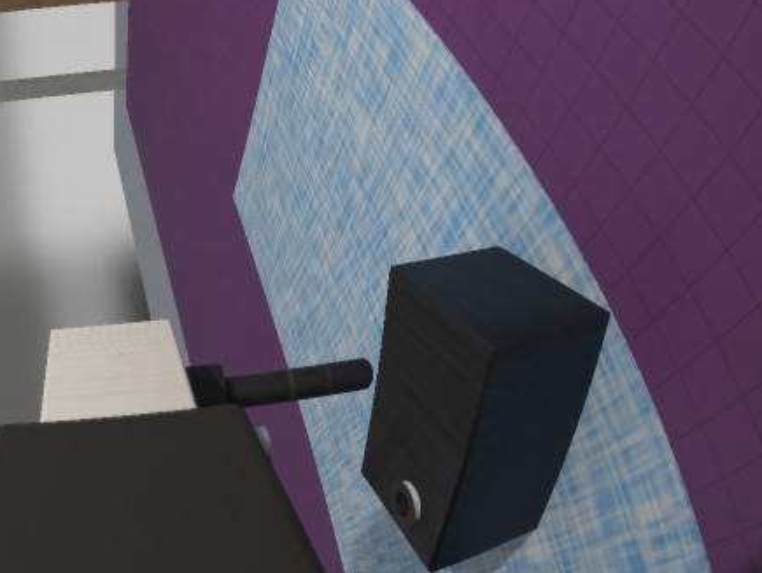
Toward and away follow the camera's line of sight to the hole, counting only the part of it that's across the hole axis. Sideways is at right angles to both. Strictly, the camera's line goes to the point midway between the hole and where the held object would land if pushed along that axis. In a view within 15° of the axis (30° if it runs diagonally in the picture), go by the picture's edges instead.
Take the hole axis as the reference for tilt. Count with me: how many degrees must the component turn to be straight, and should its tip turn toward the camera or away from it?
3 degrees, away from the camera.
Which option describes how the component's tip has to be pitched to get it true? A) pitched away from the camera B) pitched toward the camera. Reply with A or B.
A
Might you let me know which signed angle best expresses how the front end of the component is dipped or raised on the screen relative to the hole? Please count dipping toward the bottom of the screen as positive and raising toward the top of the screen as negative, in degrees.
+4°
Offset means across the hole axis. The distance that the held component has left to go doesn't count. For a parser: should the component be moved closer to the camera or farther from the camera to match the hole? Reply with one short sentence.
It should be moved farther from the camera.
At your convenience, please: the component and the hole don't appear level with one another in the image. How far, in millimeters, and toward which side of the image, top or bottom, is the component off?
Toward the top, 30.4 mm
